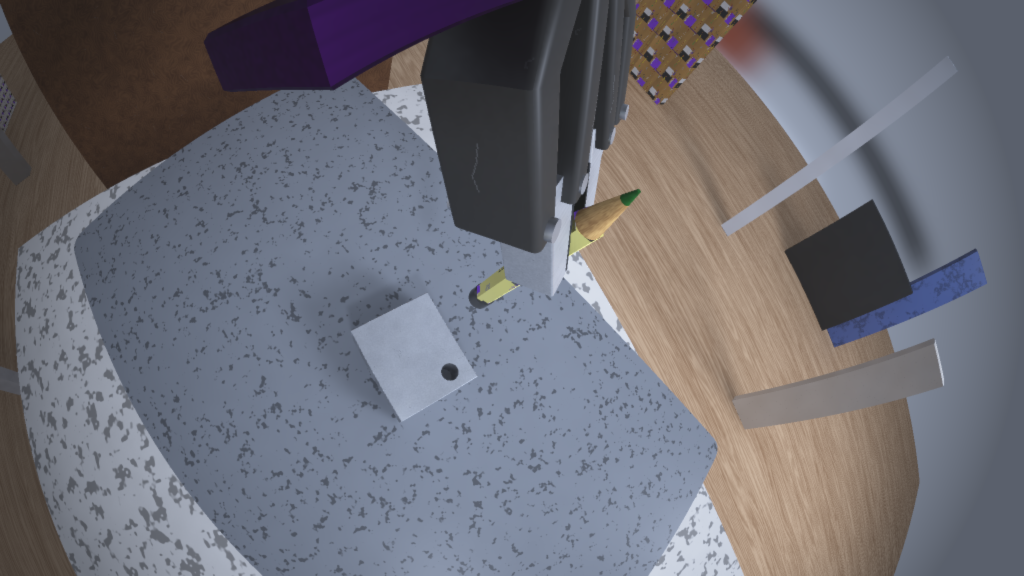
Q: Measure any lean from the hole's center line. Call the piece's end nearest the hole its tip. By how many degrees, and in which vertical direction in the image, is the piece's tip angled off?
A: 6° up
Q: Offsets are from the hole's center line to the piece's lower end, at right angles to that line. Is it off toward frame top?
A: Yes
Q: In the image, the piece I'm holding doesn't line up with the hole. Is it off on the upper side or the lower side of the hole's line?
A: upper
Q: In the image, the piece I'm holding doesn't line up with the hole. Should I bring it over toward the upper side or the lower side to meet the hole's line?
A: lower
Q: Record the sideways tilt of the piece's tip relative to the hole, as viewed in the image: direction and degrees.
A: Left, 4°
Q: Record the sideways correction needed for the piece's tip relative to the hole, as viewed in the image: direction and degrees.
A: Right, 4°
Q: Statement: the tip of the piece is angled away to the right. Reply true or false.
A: false
